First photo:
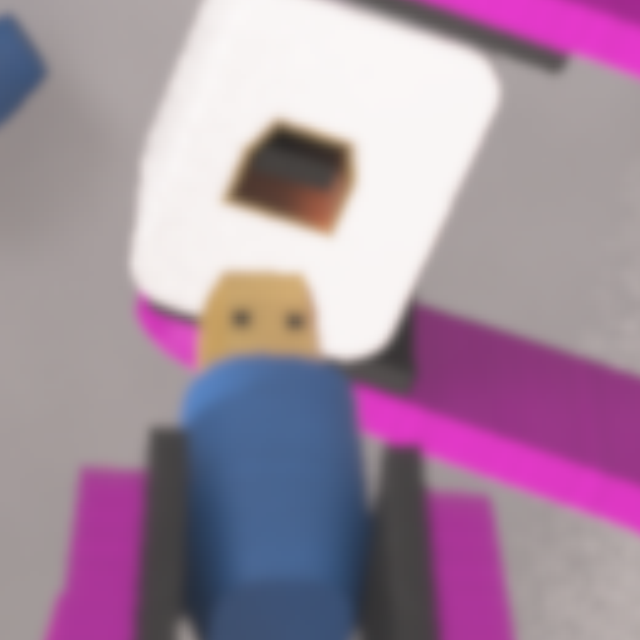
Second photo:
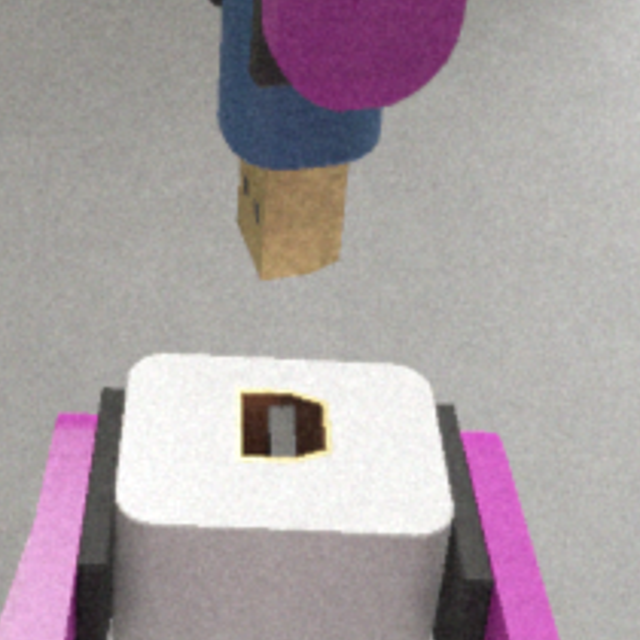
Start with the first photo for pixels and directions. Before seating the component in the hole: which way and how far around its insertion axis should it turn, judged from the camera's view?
clockwise 15°
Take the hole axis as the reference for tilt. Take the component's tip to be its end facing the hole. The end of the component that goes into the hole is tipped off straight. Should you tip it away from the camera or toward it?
away
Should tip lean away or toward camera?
away
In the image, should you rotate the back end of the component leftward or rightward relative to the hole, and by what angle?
Leftward, 2°
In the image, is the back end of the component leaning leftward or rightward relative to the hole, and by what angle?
Rightward, 2°
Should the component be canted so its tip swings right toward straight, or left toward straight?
Right
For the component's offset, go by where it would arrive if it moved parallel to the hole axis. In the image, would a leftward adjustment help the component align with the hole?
No
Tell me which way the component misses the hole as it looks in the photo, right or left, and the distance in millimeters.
Left, 2.8 millimeters
